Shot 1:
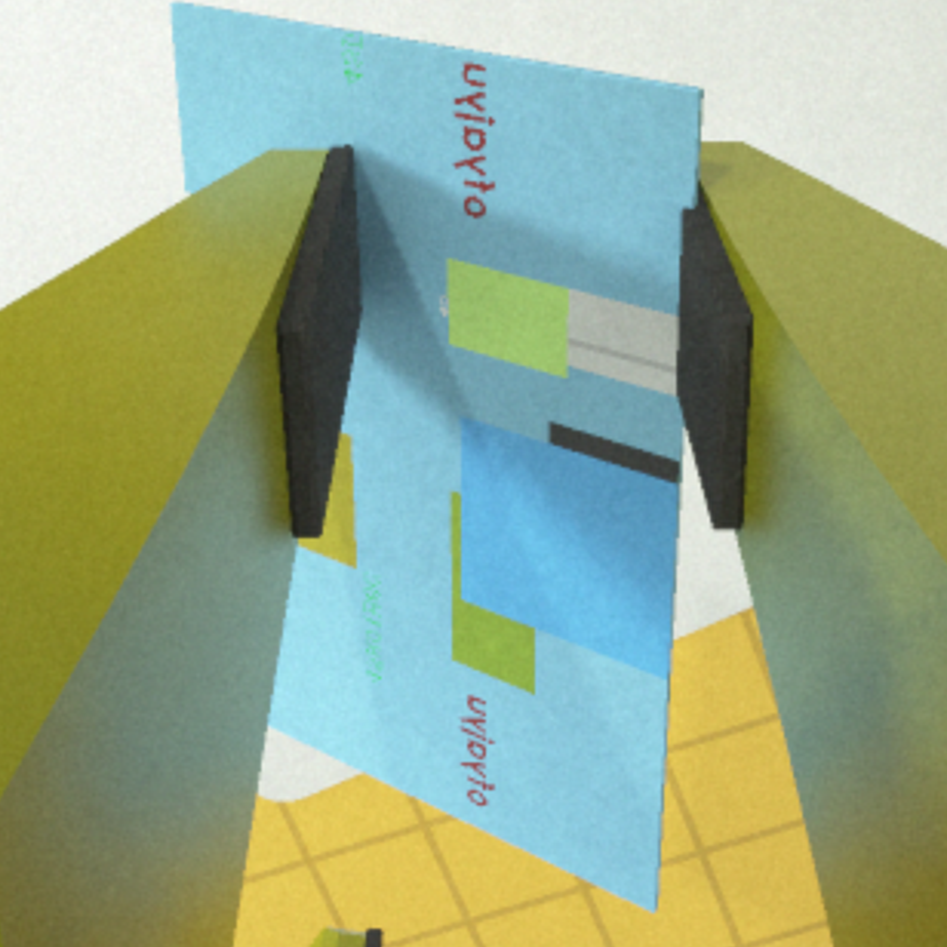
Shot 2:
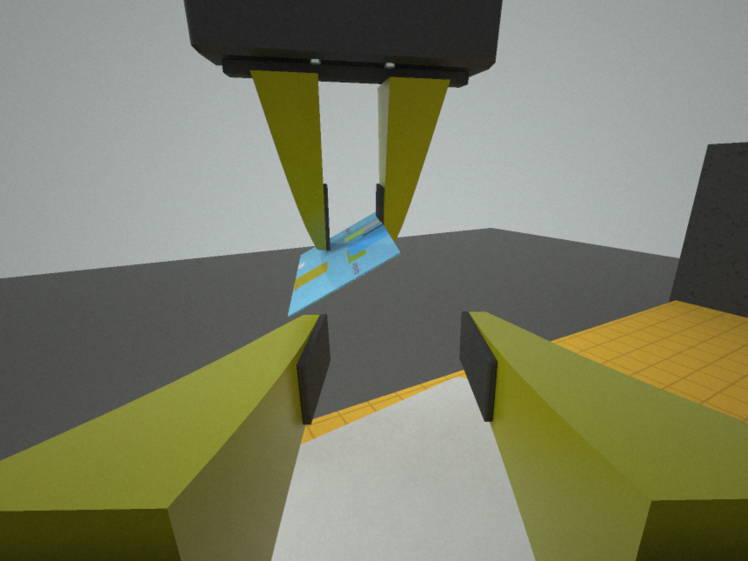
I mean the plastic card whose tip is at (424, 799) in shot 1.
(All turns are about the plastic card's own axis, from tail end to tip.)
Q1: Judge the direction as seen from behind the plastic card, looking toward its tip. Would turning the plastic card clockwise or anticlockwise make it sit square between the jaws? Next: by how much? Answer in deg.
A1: anticlockwise, 30 degrees

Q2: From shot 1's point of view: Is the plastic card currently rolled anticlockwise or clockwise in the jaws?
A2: clockwise
